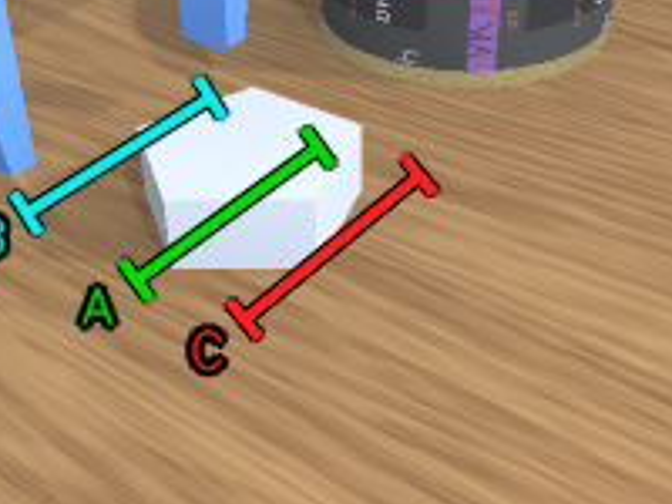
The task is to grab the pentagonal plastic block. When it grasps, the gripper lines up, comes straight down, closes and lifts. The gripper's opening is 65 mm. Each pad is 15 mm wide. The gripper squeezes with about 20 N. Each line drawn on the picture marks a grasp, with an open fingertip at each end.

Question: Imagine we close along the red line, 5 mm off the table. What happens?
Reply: It slips out as the fingers close.
